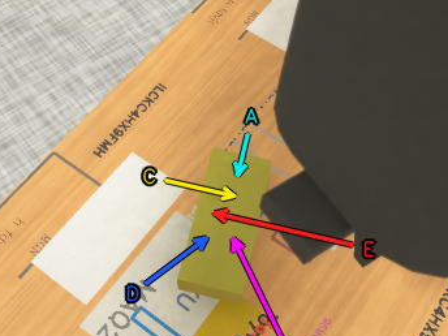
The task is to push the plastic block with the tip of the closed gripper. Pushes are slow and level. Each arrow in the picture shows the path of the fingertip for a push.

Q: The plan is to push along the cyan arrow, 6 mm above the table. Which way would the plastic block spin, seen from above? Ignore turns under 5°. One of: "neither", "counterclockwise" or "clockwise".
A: neither

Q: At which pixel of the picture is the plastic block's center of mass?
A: [225, 223]

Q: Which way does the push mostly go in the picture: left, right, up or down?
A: down

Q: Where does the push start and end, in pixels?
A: From [247, 134] to [238, 174]
